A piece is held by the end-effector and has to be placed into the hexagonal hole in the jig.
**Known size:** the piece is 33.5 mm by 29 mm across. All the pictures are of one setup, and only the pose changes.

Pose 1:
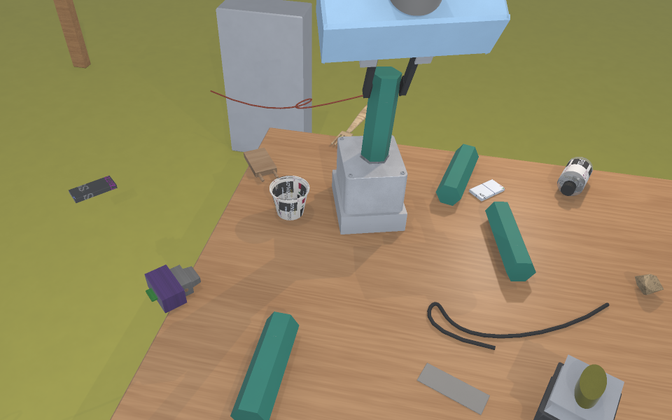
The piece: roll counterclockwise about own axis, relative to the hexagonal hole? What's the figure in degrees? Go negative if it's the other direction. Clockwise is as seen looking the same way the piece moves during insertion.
0

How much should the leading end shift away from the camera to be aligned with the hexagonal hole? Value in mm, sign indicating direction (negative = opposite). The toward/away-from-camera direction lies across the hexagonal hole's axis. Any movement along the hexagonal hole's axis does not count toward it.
-0.2

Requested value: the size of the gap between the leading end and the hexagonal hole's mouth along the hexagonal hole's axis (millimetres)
2.0

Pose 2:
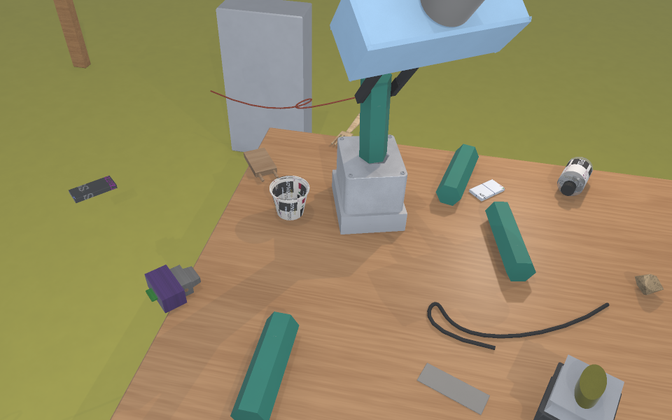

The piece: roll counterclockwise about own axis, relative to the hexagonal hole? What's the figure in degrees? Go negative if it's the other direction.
4

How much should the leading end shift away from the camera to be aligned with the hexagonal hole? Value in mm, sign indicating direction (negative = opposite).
5.7

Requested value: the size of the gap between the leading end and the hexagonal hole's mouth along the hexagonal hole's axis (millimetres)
5.3

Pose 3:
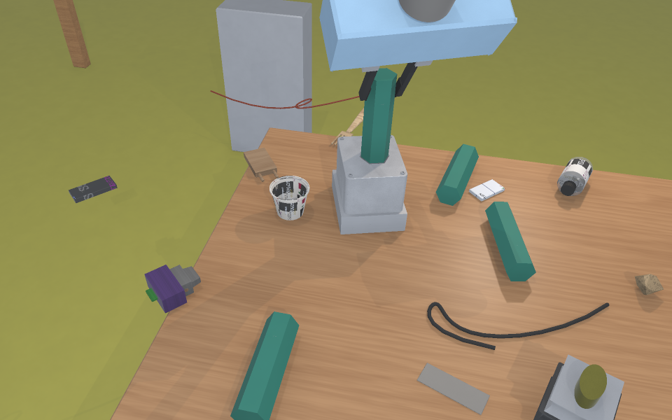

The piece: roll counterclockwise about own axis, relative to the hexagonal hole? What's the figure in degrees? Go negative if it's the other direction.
0

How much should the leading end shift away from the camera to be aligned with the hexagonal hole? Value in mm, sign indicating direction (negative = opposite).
0.1

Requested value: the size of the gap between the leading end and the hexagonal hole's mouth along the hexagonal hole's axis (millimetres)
0.2

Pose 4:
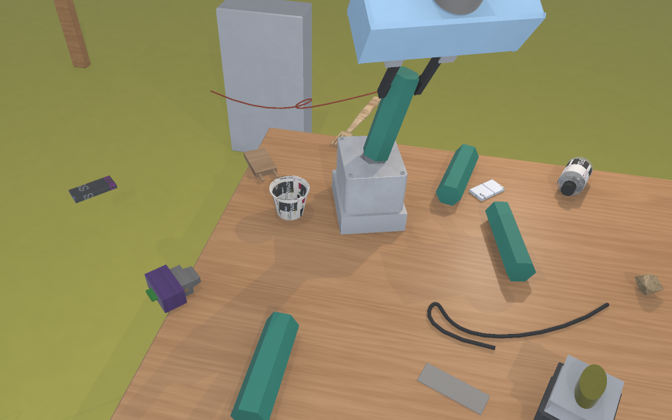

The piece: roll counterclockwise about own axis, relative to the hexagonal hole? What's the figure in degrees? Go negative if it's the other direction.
22

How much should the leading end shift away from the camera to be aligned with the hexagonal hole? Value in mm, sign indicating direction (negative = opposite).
2.9

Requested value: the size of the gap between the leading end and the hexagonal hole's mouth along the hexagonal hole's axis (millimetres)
4.9

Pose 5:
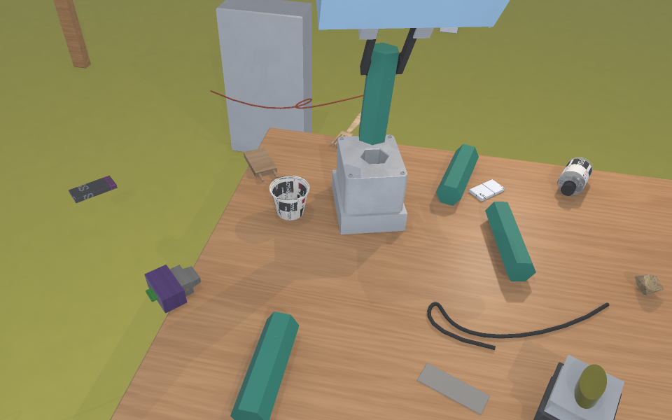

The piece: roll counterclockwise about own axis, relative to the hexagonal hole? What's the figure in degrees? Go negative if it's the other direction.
24

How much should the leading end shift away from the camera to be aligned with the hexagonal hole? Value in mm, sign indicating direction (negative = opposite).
7.4

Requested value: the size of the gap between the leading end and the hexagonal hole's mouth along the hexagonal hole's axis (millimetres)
29.8

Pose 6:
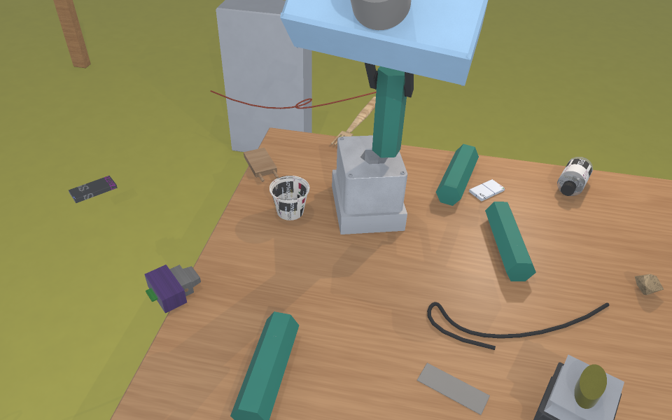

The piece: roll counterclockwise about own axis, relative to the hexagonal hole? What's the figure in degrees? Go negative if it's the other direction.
-2

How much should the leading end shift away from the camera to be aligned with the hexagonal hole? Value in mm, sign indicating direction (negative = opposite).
7.5

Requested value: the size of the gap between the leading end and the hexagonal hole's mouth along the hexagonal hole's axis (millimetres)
15.4

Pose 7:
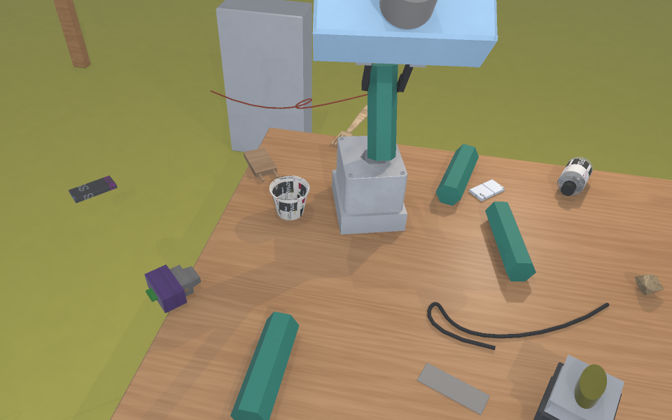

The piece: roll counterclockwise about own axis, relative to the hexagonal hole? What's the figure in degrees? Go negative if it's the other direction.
-3

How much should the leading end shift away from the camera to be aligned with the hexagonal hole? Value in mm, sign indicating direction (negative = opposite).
10.3

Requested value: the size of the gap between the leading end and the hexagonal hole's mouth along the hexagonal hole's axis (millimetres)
6.0

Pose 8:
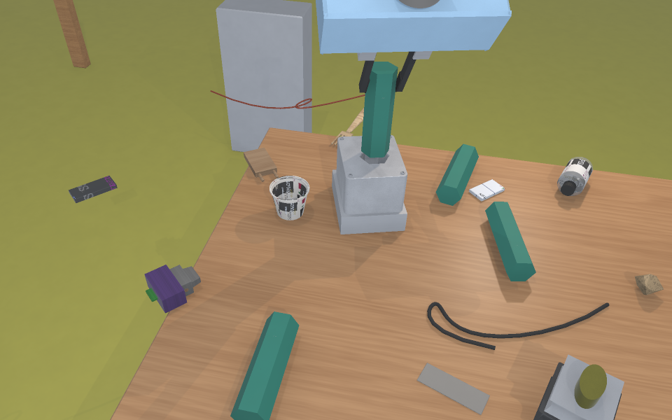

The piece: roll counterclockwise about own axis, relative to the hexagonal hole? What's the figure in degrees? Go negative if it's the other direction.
0

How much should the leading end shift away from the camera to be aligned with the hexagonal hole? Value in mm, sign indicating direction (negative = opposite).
0.0

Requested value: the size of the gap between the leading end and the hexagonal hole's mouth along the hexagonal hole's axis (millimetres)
7.8
